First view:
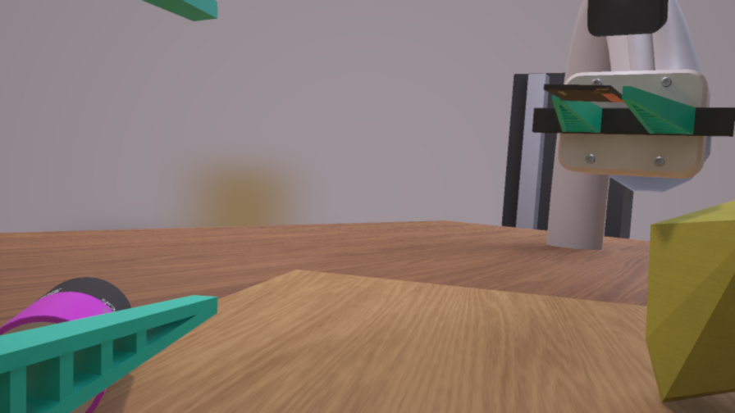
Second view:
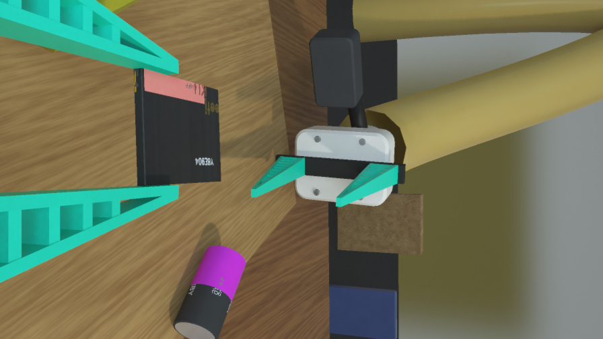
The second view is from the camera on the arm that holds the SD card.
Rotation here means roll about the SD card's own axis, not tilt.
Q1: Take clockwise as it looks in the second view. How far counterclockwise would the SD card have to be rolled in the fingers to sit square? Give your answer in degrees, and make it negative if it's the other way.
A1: -2.2
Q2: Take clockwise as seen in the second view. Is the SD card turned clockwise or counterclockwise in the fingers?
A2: Counterclockwise
